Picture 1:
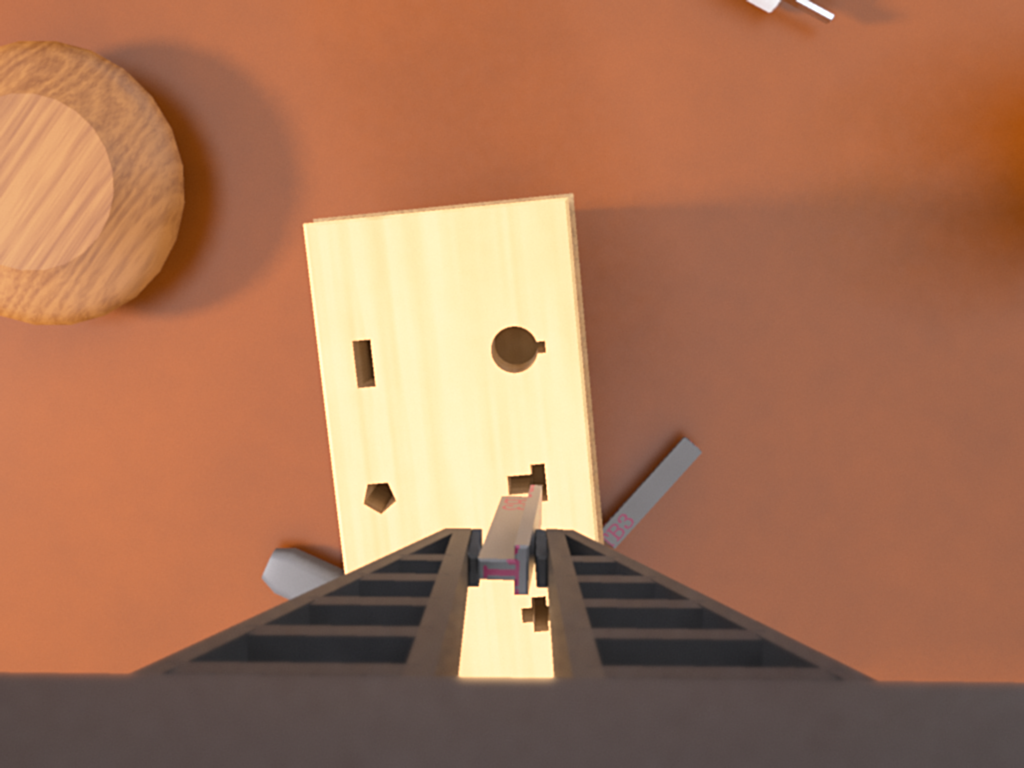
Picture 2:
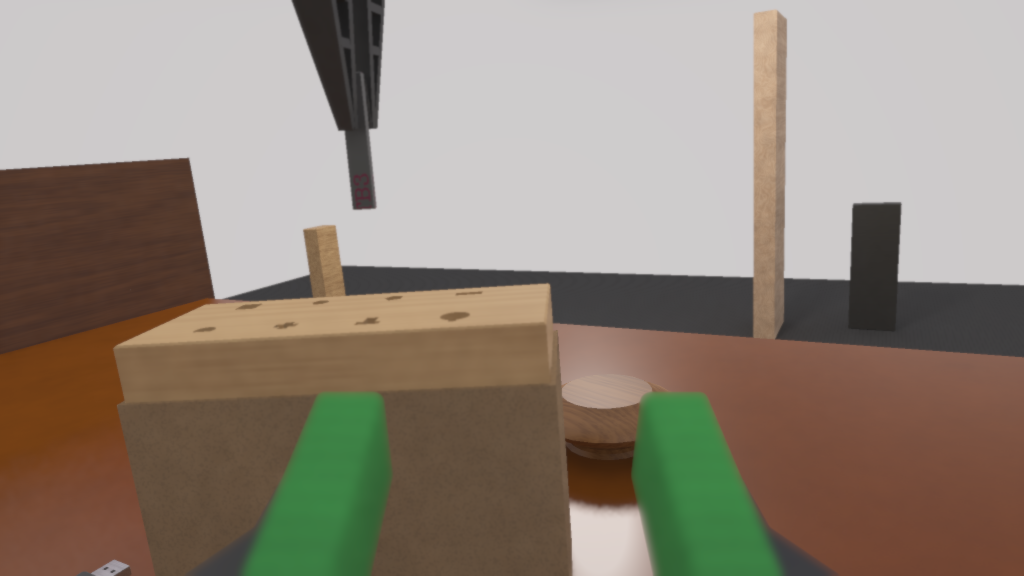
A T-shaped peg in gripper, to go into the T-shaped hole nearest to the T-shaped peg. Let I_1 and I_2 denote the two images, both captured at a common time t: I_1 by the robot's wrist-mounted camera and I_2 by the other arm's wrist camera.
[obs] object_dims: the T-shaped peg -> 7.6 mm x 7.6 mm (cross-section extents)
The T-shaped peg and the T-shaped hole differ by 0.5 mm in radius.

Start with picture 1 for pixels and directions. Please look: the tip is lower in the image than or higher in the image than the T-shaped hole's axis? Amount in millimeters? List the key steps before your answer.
Tip at [521, 504], T-shaped hole at [527, 484]
Gap along the axis ≈ 38.9 mm
Pushed straight in, it lands at [525, 464]
Its miss has a component of 19.8 px up in the image
Scale that way ≈ 4.37 px/mm
Offset = 19.8 / 4.37 = 4.5 mm
Answer: higher, 4.5 mm
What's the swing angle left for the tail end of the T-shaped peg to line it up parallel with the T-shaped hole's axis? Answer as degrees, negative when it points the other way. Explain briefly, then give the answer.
Tip at [521, 504]
30 mm back along its center line: [510, 546]
If it were straight, that would be at [518, 547]
The difference has a component of 8.5 px left
At about 6.23 px/mm, that's 8.5 / 6.23 = 1.4 mm
Its tail end leans asin(1.4 / 30) = 3° that way, so its tip points right
Answer: -3
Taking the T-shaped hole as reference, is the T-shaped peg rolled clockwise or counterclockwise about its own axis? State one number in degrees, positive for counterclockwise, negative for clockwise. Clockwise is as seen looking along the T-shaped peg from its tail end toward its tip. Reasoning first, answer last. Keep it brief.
Across its tip, its midline runs from [501, 503] to [542, 504]
Matched to the T-shaped hole, that would run from [501, 505] to [542, 502]
So it's rolled about 6° clockwise
Answer: -6
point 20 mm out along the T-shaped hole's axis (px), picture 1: [526, 504]
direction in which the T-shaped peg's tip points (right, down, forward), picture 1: [0.07, -0.12, 0.99]
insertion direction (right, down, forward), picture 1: [0.03, -0.13, 0.99]
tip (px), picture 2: [368, 208]
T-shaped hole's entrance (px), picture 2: [369, 320]
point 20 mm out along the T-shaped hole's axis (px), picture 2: [362, 264]
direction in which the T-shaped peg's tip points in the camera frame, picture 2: [0.06, 0.98, 0.17]
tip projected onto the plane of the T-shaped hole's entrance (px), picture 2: [382, 319]
